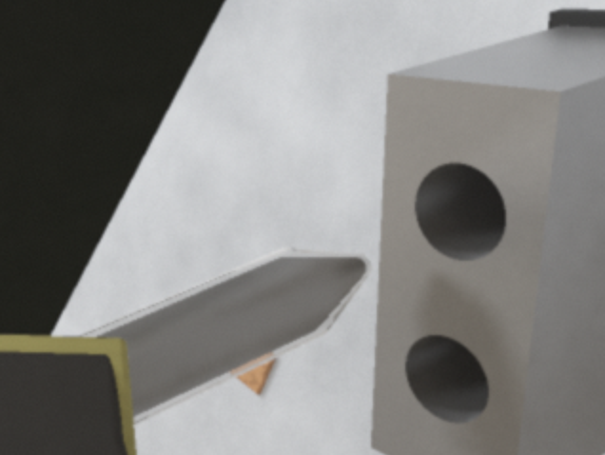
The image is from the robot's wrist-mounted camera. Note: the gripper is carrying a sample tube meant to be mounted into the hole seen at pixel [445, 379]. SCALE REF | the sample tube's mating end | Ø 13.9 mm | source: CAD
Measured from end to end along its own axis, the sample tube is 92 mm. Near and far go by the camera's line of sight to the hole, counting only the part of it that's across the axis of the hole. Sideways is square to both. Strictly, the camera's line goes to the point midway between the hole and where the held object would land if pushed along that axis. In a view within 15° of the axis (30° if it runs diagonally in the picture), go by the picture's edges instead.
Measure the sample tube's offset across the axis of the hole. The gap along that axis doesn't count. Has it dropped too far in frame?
No

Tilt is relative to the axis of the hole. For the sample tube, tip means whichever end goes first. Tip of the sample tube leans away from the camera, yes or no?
No

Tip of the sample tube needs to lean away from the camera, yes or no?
Yes

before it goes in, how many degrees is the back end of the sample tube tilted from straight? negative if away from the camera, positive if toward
-7°
